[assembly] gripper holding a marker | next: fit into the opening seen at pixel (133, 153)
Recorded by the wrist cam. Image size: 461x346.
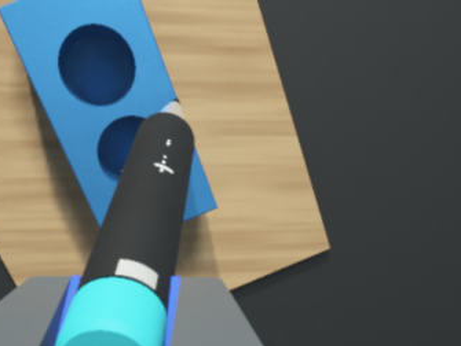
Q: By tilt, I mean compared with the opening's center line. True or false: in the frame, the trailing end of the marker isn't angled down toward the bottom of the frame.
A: False
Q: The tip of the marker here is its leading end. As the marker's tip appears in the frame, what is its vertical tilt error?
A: Tip tilted up
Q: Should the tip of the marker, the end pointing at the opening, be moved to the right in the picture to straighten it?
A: No
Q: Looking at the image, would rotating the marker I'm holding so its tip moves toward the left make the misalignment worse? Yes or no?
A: No
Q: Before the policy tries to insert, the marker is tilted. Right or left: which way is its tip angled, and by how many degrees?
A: Right, 11 degrees
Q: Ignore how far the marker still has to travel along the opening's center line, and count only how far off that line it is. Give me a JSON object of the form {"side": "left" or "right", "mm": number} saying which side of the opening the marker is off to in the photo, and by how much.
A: {"side": "right", "mm": 12.9}
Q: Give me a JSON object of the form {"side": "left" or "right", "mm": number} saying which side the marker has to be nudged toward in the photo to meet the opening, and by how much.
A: {"side": "left", "mm": 12.9}
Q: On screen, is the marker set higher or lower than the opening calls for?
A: higher
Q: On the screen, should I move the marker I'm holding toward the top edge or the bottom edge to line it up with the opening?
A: bottom
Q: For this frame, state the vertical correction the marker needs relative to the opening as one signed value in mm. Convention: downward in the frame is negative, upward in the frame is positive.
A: -14.7 mm
